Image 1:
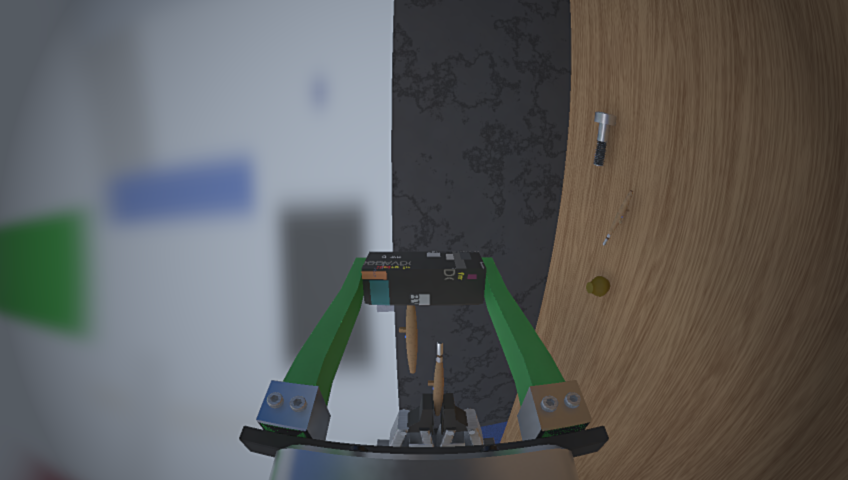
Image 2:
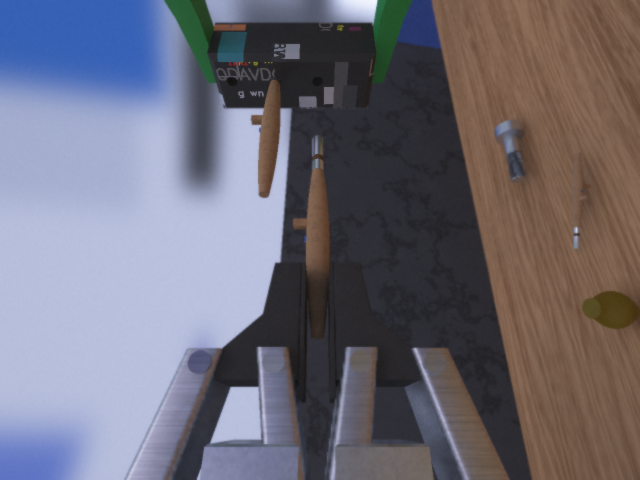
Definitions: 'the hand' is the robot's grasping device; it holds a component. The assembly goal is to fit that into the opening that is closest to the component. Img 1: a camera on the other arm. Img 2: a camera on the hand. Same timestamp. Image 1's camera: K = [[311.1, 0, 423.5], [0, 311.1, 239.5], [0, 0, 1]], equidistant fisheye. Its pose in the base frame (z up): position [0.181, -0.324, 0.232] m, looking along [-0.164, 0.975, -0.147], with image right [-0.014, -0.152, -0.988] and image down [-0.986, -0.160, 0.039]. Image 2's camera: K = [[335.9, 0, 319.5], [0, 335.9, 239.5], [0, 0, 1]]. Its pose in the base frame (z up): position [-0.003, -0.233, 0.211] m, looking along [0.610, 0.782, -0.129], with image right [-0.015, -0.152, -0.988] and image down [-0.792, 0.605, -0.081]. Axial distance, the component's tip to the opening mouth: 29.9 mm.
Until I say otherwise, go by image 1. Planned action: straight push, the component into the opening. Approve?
Yes. It's lined up and straight, so slide it straight in.
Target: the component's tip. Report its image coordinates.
(440, 342)
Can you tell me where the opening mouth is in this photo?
(441, 298)
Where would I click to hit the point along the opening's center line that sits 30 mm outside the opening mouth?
(439, 342)
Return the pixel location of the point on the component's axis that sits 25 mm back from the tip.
(439, 373)
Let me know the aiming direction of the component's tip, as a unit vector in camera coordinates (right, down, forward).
[0.00, -0.95, -0.32]
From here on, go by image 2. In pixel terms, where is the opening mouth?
(317, 81)
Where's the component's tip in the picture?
(317, 138)
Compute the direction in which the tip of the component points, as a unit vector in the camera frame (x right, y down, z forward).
[0.00, -0.88, 0.48]
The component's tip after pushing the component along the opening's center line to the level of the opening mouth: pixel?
(318, 81)
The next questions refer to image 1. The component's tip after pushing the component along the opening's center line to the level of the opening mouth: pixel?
(441, 298)
